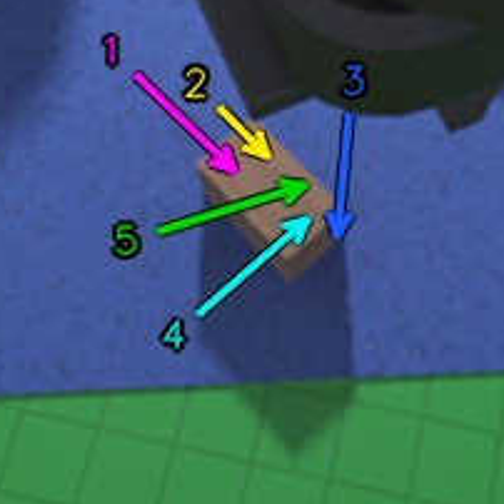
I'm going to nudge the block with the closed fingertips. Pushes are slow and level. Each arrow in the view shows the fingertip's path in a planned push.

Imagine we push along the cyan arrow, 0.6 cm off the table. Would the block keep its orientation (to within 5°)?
No.
